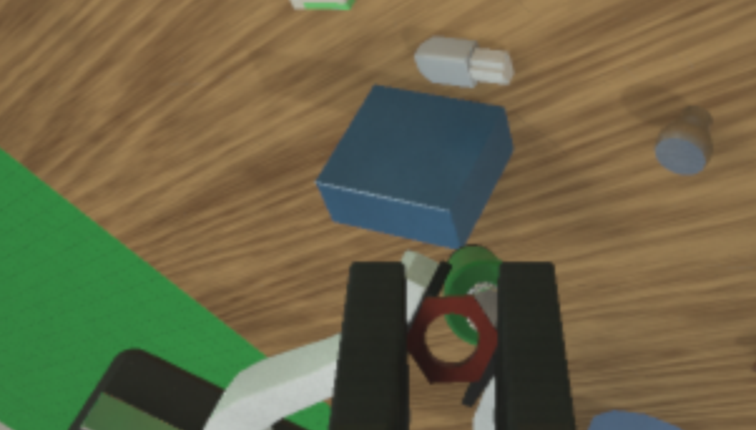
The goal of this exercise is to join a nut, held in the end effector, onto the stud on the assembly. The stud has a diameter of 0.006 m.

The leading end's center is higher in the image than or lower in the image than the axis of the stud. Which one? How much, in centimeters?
0.2 cm lower
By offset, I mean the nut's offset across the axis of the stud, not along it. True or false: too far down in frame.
True
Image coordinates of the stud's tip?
[489, 311]
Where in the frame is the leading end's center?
[451, 336]
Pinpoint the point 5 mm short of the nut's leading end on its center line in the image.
[451, 340]
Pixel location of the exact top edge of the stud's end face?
[489, 288]
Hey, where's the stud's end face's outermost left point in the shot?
[466, 311]
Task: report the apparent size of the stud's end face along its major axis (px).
47
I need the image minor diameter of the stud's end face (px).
46
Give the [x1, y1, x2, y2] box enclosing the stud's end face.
[466, 288, 512, 334]
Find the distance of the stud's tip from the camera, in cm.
14.2 cm
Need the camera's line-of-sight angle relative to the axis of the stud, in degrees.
4.8
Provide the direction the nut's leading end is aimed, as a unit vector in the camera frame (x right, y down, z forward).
[0.00, -0.12, 0.99]
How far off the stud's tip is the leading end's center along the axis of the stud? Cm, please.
Unclear from nearly end-on: roughly 0.2 to 1.7 cm. A look from the side would help.
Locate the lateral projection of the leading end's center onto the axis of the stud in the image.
[491, 316]
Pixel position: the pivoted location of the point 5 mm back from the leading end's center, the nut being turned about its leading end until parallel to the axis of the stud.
[451, 340]
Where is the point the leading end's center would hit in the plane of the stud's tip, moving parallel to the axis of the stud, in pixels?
[451, 330]
